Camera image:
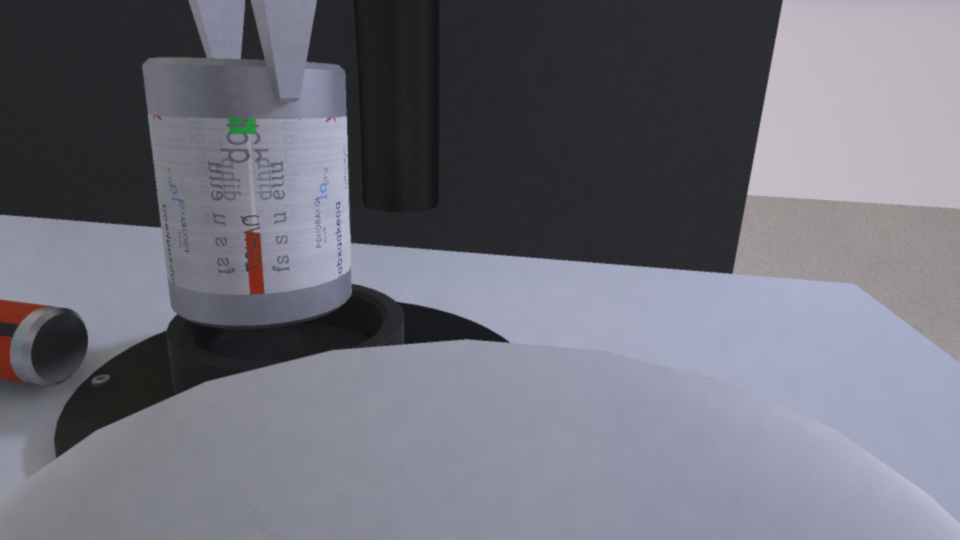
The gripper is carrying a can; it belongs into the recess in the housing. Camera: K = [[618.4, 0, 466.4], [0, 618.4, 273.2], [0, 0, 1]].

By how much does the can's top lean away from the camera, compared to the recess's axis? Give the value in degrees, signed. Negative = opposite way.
2
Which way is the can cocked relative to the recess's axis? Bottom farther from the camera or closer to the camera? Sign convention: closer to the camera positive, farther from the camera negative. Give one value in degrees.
2
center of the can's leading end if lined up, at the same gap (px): (289, 290)
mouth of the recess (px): (290, 316)
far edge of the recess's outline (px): (287, 286)
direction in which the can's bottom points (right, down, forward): [-0.02, 0.96, 0.28]
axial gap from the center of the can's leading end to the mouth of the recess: 11 mm
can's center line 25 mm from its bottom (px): (260, 234)
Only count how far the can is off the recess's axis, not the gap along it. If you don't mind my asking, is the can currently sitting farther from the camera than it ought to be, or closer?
closer
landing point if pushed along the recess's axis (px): (267, 326)
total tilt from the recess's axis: 2 degrees
